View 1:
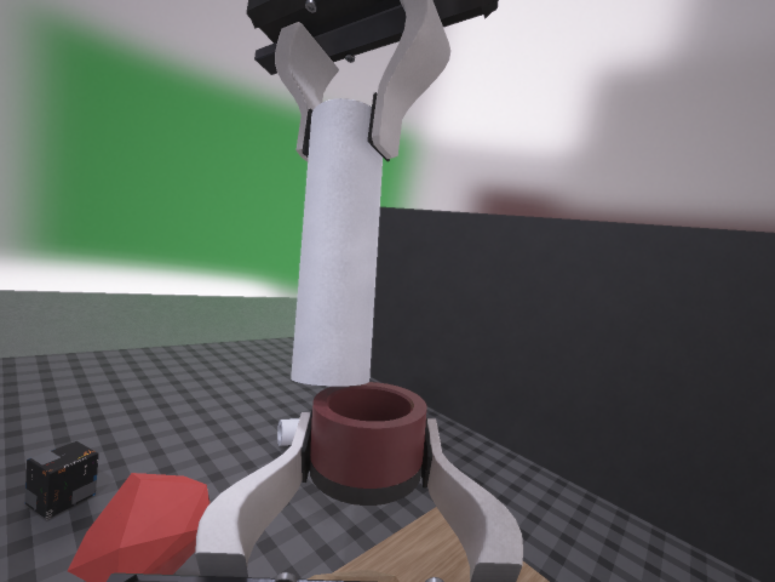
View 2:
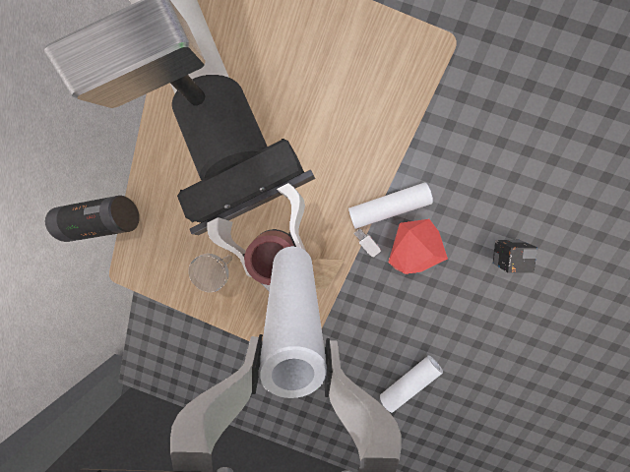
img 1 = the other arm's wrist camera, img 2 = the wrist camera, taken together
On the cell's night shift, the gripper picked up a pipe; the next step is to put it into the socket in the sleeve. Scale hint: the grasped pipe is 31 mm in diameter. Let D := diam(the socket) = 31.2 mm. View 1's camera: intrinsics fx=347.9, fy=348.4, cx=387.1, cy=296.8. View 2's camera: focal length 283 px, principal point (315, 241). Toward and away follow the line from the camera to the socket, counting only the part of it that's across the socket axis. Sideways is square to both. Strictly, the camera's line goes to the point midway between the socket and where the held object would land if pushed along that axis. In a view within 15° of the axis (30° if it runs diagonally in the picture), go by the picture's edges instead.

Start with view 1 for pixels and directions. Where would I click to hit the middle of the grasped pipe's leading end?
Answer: (330, 379)

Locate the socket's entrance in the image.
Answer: (370, 401)

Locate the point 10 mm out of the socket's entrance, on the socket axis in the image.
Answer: (372, 375)

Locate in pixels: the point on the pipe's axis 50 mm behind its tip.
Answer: (339, 256)

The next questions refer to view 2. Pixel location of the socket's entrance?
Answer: (270, 260)

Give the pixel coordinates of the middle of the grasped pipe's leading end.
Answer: (292, 264)

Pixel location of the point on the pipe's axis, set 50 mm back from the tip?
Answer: (292, 299)

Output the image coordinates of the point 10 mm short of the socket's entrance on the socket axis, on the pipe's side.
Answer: (268, 264)

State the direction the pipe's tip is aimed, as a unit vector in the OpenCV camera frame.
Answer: [-0.07, -0.38, 0.92]

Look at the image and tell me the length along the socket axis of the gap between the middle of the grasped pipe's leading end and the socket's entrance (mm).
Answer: 4.6 mm

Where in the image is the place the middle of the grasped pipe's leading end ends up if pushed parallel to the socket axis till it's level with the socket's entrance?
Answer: (293, 262)

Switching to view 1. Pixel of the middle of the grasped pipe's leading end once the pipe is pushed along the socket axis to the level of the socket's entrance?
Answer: (330, 390)

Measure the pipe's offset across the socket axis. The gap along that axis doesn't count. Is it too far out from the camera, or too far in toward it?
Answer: Too far out from the camera, 9.9 mm.

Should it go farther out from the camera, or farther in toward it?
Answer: Farther in toward the camera, 9.9 mm.

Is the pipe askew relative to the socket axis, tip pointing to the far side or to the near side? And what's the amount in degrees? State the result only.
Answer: Near side, 10°

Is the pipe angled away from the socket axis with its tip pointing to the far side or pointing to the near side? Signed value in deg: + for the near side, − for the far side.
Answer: 10
